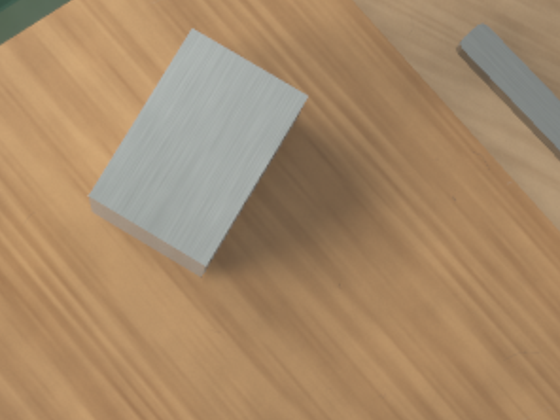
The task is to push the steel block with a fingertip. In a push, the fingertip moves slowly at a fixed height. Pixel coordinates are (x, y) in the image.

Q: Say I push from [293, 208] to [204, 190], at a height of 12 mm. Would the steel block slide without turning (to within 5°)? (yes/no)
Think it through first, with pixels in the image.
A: In the image, it goes mostly left.
The center of mass is at [196, 155]. Projected to the push's height, it's at [195, 160].
The push's line passes below the center of mass.
Pushing left, below the center of mass, turns it clockwise.
Answer: no
